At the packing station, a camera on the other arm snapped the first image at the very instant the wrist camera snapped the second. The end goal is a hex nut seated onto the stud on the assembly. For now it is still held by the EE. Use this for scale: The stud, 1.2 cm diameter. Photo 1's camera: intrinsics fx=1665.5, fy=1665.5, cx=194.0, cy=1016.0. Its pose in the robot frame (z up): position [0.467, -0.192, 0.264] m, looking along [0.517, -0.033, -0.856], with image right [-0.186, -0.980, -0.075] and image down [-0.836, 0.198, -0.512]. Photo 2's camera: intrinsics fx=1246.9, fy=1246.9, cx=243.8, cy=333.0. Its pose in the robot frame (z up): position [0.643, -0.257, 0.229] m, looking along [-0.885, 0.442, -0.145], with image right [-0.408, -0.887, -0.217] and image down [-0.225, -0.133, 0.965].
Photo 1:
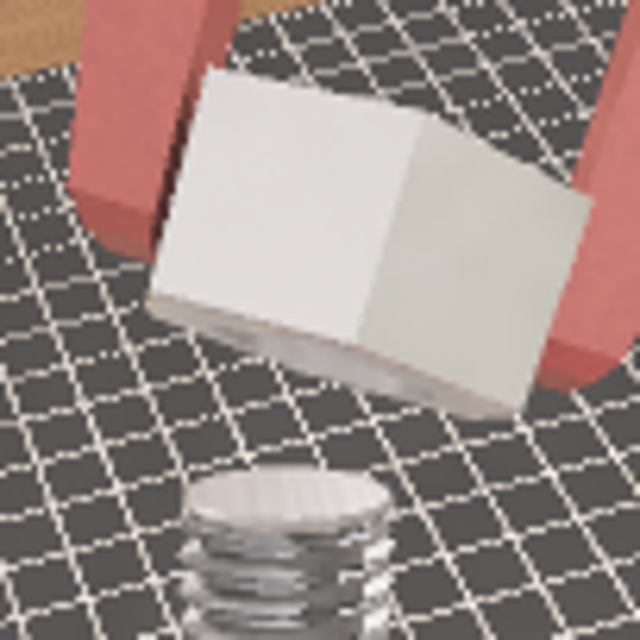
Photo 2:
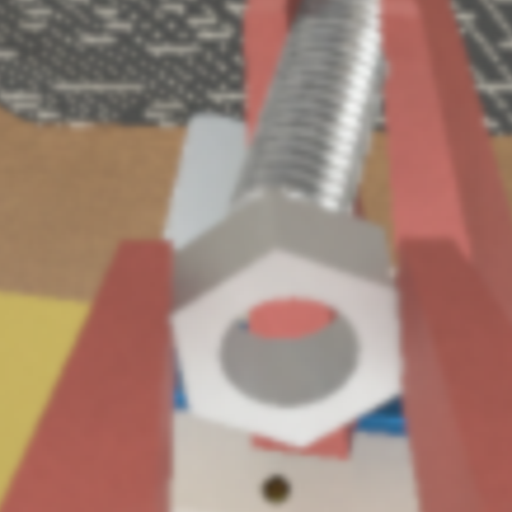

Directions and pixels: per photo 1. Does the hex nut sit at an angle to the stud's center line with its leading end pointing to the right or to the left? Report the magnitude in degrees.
Left, 16 degrees

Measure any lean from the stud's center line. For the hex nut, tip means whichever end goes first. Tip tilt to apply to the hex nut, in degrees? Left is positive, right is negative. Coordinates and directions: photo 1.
-16°

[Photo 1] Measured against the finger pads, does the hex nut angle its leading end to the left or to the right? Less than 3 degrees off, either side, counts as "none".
none

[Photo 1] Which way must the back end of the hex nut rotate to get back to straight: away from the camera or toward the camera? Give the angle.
Toward the camera, 15°
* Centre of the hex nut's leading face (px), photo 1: (323, 363)
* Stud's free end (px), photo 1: (287, 492)
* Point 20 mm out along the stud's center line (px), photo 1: (298, 66)
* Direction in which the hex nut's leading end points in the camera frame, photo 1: [-0.28, 0.91, 0.30]
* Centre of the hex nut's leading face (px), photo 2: (284, 287)
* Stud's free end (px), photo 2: (282, 234)
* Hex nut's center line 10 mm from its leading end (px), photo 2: (289, 353)
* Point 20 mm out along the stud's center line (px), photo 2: (232, 399)
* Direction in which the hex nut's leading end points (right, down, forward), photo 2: [-0.02, -0.61, 0.79]
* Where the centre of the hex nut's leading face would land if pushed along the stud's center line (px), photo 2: (299, 235)
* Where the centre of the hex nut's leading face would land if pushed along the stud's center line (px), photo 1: (318, 492)

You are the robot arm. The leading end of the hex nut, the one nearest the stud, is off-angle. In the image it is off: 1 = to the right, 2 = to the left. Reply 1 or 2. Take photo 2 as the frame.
2

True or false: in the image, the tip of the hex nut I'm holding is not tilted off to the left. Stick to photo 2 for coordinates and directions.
False
